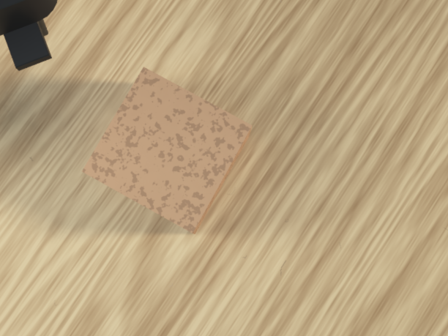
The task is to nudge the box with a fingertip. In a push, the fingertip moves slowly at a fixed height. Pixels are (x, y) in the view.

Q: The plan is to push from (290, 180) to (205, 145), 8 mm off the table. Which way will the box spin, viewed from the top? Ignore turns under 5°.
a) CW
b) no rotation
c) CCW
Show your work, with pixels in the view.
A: In the view, it goes mostly left.
The center of mass is at (170, 153).
The push's line passes above the center of mass.
Pushing left, above the center of mass, turns it counterclockwise.
Answer: c
